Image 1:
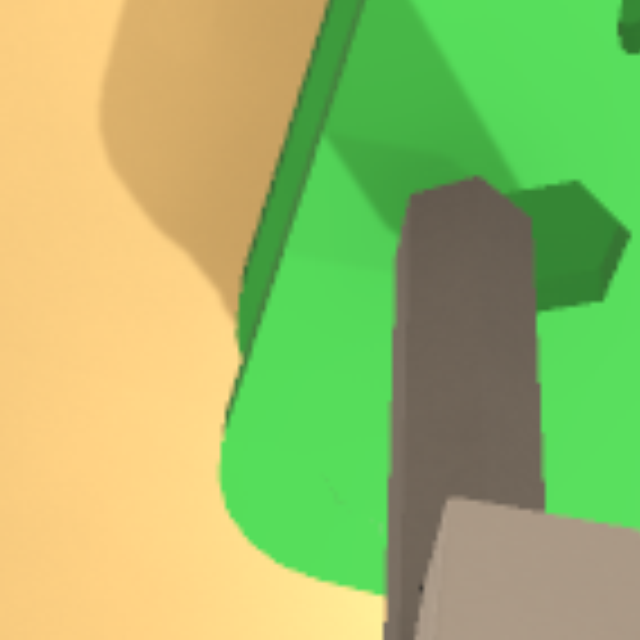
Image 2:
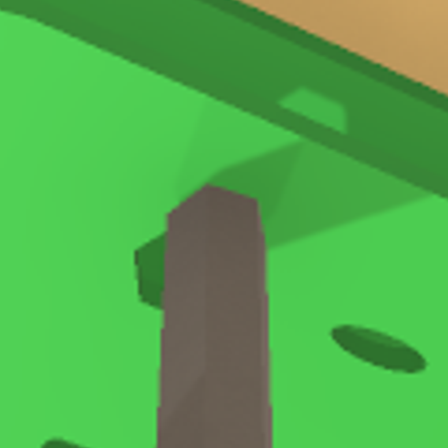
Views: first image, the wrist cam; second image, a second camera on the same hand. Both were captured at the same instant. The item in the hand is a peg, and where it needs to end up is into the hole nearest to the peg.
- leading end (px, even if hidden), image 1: (463, 232)
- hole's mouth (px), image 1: (550, 248)
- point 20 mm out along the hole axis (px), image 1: (559, 398)
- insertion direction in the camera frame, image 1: [-0.04, -0.64, 0.77]
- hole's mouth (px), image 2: (188, 272)
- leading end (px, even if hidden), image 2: (216, 226)
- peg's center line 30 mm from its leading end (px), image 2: (215, 399)
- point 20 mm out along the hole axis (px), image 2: (189, 385)
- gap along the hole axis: 1.2 mm
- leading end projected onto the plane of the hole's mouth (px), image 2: (216, 219)
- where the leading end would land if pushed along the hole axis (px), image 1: (463, 223)
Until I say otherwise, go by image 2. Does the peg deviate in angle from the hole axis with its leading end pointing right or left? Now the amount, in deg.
right, 1.2 deg
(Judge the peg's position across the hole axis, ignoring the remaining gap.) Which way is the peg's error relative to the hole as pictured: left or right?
Right
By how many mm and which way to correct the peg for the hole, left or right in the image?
3.1 mm left
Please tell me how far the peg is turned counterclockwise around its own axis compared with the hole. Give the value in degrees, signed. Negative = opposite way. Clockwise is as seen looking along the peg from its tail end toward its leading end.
+5.7
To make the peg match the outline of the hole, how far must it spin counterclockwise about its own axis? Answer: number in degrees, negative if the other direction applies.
-5.7
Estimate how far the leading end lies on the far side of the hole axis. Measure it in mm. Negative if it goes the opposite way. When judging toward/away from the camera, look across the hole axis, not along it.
-6.2
